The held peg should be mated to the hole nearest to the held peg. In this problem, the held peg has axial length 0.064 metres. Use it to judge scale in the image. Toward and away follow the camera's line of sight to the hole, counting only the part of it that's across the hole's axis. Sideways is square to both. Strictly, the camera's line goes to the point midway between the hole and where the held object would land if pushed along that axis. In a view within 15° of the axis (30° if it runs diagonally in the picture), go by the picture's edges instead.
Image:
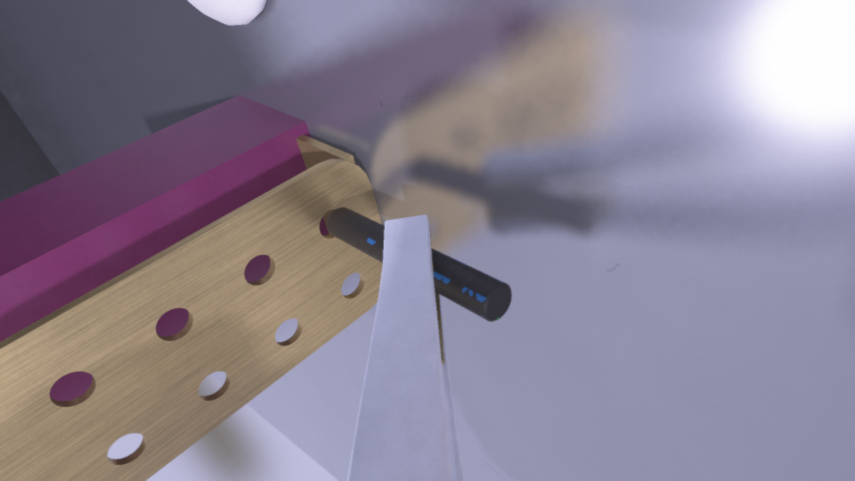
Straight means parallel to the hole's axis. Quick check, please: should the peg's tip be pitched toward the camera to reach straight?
Yes

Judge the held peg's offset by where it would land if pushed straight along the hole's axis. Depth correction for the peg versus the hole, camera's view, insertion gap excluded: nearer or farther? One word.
farther

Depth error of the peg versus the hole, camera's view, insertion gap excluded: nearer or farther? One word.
nearer

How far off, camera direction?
2.2 mm too close to the camera.

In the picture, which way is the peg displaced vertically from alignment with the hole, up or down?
Up
